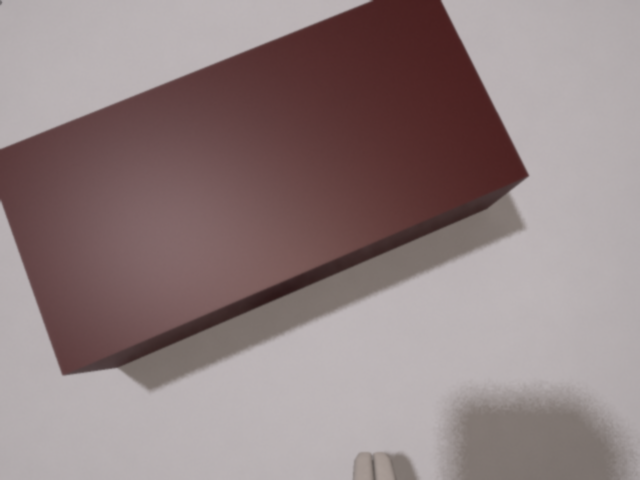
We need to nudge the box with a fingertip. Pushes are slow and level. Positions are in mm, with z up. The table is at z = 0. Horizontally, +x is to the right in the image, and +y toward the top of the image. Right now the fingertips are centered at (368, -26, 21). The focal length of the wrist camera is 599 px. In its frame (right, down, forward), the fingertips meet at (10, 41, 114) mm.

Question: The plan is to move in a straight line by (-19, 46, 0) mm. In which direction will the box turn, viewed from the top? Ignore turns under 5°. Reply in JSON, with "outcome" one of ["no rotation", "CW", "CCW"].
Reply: {"outcome": "no rotation"}
